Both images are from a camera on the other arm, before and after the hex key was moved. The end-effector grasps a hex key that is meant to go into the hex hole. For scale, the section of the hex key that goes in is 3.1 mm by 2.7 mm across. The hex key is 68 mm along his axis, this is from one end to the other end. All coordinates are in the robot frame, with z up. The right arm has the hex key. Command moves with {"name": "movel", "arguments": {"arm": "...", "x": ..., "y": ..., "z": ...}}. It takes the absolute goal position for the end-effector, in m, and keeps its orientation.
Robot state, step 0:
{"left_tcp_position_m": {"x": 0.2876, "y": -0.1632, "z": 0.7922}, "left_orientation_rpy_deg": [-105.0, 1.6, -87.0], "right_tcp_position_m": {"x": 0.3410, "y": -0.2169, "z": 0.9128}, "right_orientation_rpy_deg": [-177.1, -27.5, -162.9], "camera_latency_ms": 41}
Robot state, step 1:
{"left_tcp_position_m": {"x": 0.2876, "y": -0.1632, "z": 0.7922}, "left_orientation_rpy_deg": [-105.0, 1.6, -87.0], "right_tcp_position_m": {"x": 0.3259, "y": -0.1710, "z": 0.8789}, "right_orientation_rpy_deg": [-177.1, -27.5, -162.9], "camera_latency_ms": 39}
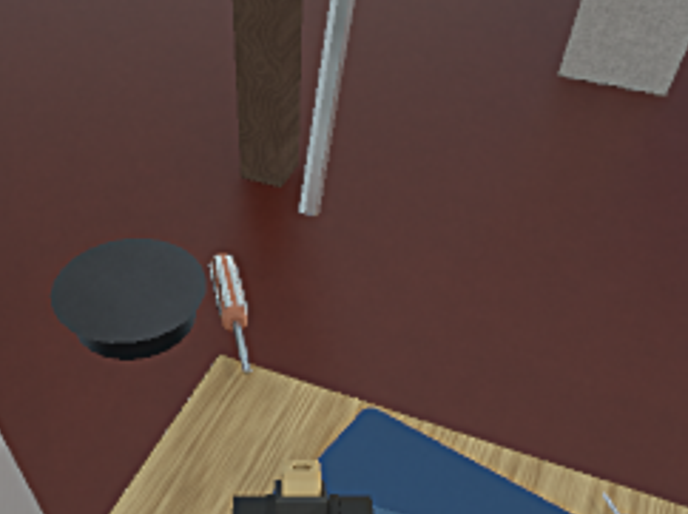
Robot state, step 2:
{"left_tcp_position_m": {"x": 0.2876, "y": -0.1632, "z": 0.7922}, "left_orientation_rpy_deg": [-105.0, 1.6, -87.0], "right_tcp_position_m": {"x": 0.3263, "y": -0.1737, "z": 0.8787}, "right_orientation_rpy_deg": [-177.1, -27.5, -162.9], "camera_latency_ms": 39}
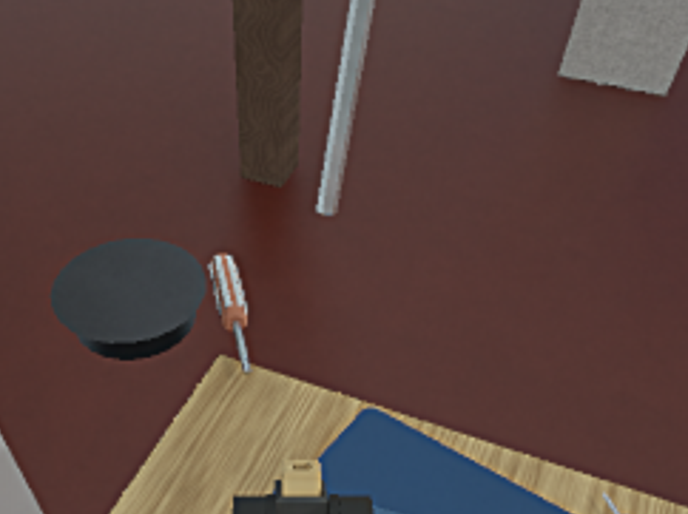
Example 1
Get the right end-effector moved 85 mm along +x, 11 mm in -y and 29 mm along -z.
{"name": "movel", "arguments": {"arm": "right", "x": 0.4113, "y": -0.1847, "z": 0.8497}}
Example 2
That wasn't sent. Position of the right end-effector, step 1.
{"x": 0.3259, "y": -0.1710, "z": 0.8789}
